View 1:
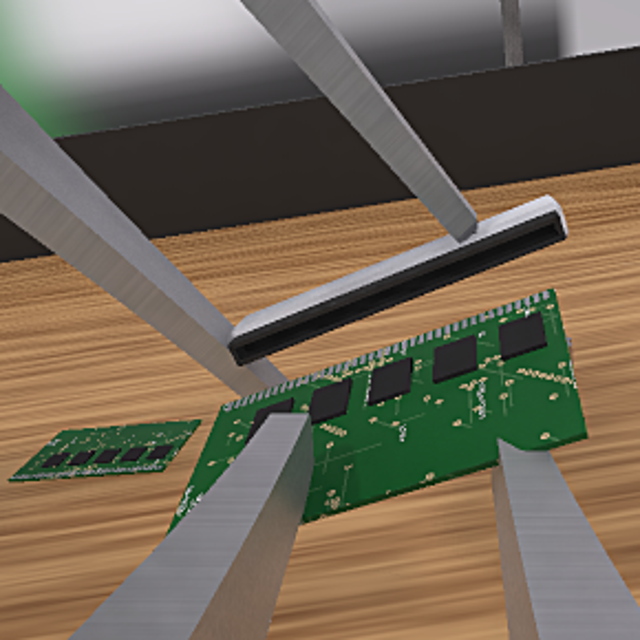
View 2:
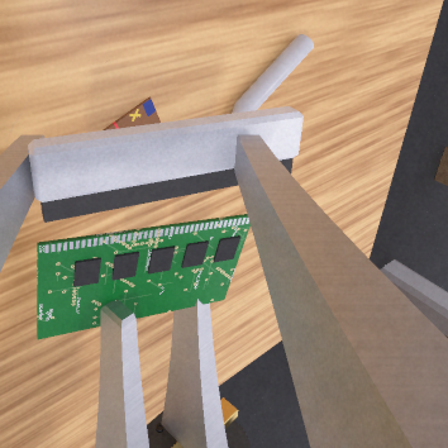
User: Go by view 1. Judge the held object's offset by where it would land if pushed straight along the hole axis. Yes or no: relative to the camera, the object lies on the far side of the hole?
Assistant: Yes
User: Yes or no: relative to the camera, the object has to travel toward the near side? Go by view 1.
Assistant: Yes
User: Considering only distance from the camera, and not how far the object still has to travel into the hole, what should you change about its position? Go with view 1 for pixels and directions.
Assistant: Move it closer to the camera
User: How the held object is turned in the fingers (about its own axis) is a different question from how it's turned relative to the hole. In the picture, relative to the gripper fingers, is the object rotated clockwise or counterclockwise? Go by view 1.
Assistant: It's rotated counterclockwise.
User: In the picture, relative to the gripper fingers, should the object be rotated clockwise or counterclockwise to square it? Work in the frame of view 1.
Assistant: It should be rotated clockwise.
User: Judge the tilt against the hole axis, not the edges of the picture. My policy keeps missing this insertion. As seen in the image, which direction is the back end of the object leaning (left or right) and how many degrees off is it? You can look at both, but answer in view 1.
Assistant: Right, 4 degrees
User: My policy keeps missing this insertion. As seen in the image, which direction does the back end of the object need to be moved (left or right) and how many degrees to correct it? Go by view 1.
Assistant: Left, 4 degrees
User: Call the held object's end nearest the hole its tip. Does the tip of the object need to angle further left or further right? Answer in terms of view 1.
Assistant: Further right
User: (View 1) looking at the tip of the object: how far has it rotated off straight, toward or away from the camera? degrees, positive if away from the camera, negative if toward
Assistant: -12°
